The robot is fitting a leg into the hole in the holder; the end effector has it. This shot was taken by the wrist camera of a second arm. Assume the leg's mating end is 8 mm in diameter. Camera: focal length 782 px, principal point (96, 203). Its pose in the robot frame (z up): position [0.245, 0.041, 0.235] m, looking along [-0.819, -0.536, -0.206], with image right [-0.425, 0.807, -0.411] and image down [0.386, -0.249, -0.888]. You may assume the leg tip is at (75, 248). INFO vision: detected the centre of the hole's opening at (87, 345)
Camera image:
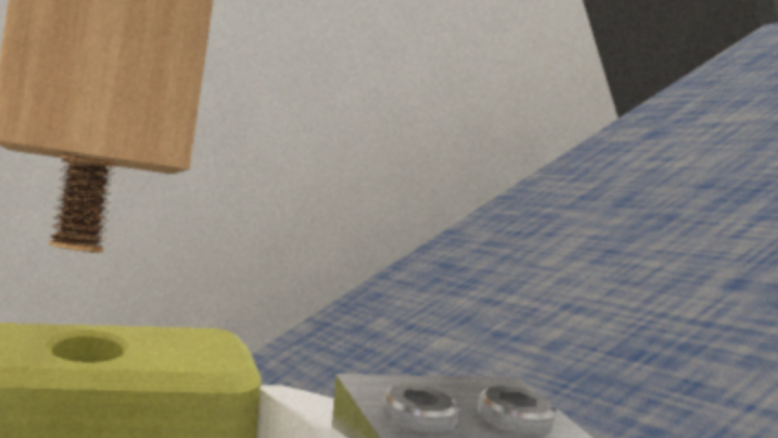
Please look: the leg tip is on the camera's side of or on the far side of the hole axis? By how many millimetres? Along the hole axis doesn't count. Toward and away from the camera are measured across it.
Far side, 7.0 mm
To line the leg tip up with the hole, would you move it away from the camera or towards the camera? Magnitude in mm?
Towards, 7.0 mm
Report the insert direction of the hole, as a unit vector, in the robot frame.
[0.21, -0.37, -0.90]
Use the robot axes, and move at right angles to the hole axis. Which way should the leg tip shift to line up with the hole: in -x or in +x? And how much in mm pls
+x, 5.4 mm
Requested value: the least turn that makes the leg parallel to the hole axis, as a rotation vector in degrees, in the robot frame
[2, 13, -5]
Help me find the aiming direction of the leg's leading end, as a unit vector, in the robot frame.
[0.44, -0.37, -0.82]
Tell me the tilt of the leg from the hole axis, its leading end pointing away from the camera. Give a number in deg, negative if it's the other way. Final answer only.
-12
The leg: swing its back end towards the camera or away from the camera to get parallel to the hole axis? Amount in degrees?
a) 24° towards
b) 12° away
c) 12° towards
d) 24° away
c
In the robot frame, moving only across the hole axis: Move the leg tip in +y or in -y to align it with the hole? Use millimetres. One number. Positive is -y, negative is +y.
-4.7
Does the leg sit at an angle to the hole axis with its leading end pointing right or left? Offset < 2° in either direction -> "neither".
Left
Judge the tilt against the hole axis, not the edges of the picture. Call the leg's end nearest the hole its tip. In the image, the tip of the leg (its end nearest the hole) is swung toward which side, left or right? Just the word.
left
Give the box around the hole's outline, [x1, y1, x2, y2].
[51, 331, 123, 360]
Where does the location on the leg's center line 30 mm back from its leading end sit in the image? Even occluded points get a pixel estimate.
(108, 30)
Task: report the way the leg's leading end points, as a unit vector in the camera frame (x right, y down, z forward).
[-0.15, 0.99, 0.01]
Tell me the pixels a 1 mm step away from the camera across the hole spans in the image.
3.0
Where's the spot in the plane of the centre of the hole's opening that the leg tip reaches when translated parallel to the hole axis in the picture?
(74, 325)
